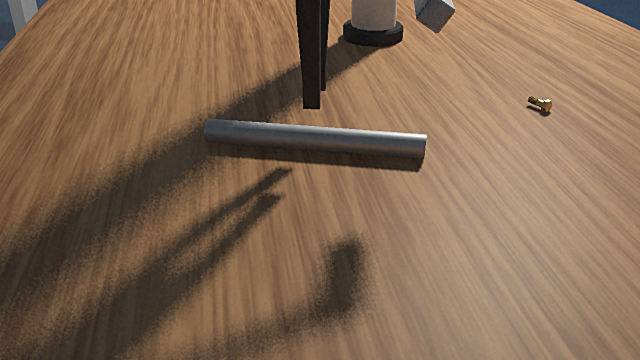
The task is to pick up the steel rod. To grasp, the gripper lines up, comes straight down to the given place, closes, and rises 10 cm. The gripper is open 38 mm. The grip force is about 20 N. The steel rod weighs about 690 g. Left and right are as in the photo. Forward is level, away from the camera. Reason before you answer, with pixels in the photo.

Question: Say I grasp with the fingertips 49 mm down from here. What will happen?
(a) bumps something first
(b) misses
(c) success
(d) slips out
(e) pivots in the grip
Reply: Open fingertips: (312, 154) and (317, 137)
Their height above the table: 6 mm
Way in: clear.
The fingers overlap it by 17 mm from their tips.
Width at the pads: 23 mm
Once gripped, the pads press on it head-on.
Weight: about 690 g
Center of mass: (313, 138), 1 mm horizontally from the middle of where it's gripped
The pads can hold that.
Answer: c
